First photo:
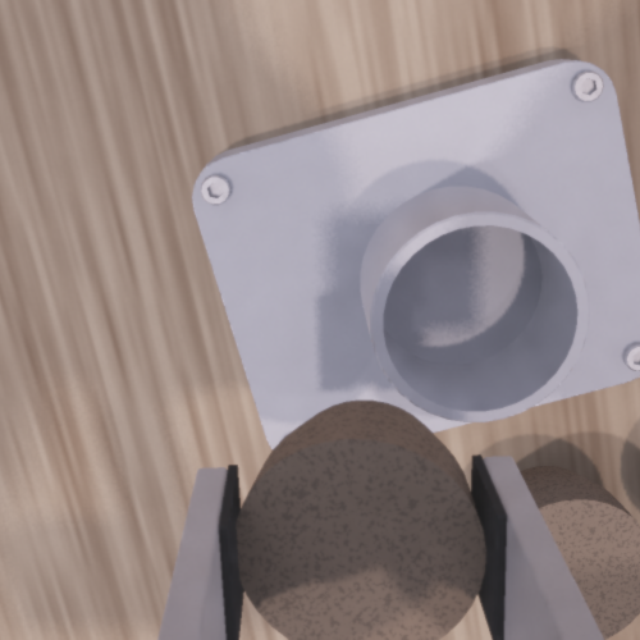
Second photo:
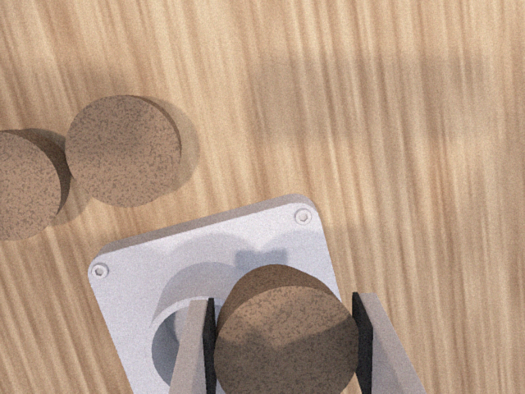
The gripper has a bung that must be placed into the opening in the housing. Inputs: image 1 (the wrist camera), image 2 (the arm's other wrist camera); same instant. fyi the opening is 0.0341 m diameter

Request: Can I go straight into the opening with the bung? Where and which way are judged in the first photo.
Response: No. Tilt the bung's tail end 6° right, pivoting on its leading end. Move the bung 2.7 cm right and 1.4 cm towards the camera. Then push it straight in.
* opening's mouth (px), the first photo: [480, 321]
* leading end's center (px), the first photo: [365, 473]
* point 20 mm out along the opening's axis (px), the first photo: [505, 360]
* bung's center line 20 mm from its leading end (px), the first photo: [359, 537]
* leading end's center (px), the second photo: [272, 307]
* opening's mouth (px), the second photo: [205, 352]
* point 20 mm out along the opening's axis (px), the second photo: [199, 391]
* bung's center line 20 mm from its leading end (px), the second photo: [285, 344]
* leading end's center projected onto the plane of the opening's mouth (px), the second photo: [271, 287]
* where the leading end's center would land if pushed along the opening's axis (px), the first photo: [360, 439]
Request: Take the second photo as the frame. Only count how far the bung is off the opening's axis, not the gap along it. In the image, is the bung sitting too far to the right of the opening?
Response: Yes
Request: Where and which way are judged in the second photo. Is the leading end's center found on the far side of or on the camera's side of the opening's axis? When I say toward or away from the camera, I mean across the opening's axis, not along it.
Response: camera's side
